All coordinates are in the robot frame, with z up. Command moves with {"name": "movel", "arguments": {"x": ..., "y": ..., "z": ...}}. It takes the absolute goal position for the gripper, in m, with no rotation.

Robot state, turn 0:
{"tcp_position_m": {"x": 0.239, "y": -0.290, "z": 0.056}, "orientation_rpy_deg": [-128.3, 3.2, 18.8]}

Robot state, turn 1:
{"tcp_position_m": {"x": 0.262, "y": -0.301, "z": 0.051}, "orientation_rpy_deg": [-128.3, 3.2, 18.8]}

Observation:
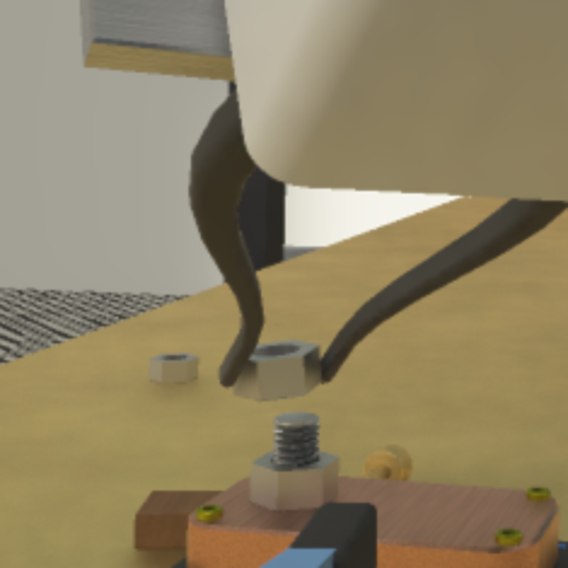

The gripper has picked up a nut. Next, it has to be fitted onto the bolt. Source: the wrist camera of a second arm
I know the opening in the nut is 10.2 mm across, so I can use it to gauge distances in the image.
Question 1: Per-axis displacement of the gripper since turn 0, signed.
{"x": 0.023, "y": -0.011, "z": -0.005}
